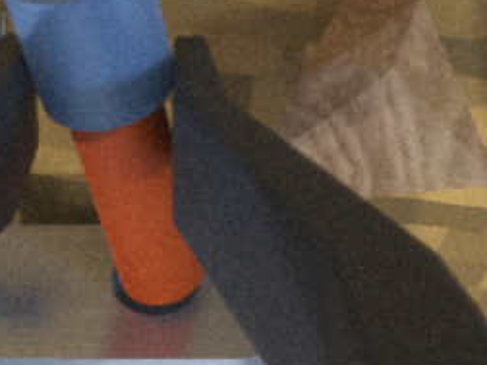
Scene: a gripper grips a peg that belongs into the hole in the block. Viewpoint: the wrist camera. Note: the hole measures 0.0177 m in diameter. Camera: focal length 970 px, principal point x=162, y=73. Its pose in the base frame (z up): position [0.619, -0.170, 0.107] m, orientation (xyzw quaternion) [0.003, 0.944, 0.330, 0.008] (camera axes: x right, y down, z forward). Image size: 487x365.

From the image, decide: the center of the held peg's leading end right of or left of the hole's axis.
right

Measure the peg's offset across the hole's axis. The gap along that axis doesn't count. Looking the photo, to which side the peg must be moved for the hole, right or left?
Left

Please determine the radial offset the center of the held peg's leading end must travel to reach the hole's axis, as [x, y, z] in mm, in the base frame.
[1.4, 0.0, -0.2]

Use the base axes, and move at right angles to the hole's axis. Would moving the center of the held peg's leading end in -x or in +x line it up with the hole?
+x

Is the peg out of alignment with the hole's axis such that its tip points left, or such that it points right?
right

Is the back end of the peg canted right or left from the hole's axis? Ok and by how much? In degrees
left, 10°

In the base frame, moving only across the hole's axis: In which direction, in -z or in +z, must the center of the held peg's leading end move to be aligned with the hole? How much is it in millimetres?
0 mm

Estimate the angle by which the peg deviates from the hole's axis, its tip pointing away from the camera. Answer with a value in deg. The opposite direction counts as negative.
-1

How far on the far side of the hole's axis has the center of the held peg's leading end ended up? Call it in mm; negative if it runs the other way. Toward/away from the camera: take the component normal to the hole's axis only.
0
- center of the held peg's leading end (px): x=162, y=270
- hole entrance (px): x=155, y=279
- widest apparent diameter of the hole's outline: 89 px
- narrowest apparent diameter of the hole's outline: 70 px
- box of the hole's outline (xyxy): [110, 245, 199, 315]
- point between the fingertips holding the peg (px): x=104, y=94
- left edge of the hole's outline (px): x=110, y=280
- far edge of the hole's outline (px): x=154, y=245
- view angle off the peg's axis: 41°
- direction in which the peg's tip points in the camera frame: [0.19, 0.77, 0.61]
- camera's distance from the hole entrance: 19.5 cm
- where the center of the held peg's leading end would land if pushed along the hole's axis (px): x=162, y=279
